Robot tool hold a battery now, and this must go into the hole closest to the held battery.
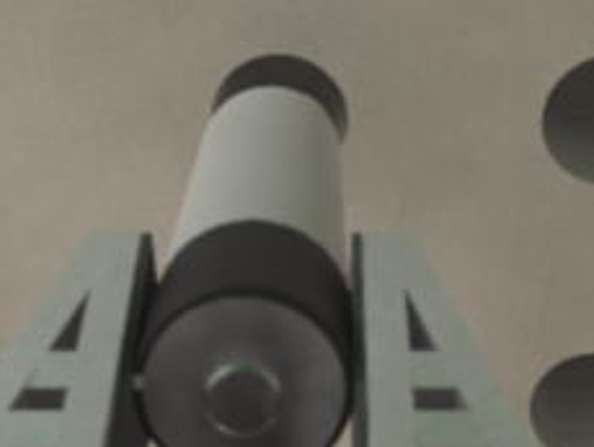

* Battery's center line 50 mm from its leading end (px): (243, 391)
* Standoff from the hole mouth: 10.3 mm
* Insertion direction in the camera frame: [0.05, -0.30, 0.95]
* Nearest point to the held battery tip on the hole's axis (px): (271, 154)
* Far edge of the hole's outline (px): (264, 180)
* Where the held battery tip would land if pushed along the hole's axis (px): (279, 116)
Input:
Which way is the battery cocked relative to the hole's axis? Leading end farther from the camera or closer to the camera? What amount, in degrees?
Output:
Farther, 4.8 degrees
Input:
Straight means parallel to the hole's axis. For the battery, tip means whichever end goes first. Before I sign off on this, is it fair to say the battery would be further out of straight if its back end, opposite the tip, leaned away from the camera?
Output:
No
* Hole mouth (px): (279, 119)
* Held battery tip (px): (271, 150)
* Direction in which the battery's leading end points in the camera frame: [-0.01, -0.24, 0.97]
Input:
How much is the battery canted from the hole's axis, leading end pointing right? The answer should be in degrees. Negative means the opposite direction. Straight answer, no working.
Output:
-2.3
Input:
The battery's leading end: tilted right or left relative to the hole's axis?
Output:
Left
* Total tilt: 5.3 degrees
